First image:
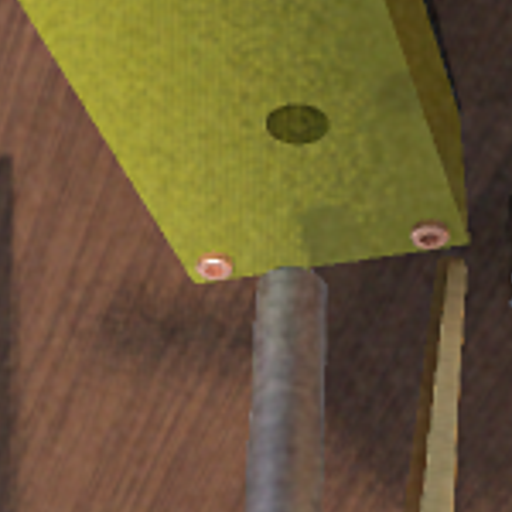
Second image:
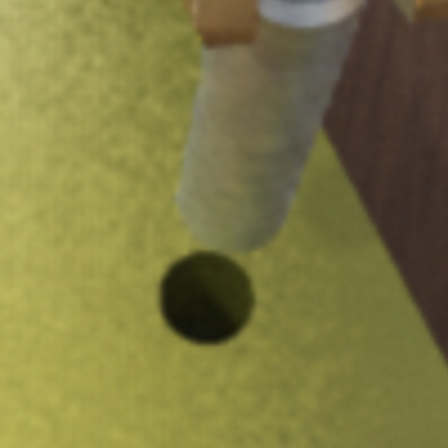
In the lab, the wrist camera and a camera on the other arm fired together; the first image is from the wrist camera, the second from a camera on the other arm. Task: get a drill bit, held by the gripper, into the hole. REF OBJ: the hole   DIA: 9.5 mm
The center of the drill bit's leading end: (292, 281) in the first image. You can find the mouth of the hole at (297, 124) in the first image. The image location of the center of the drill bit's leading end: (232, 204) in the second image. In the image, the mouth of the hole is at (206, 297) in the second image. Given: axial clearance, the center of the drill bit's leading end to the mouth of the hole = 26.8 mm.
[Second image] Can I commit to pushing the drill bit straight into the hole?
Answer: Yes. It's lined up and straight, so push it straight in.
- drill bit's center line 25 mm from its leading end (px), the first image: (285, 461)
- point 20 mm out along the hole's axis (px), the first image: (293, 238)
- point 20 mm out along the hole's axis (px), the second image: (224, 230)
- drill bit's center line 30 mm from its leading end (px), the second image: (274, 50)
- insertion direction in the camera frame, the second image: [-0.07, 0.45, 0.89]
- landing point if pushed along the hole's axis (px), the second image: (206, 297)
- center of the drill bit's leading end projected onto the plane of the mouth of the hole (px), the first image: (297, 124)
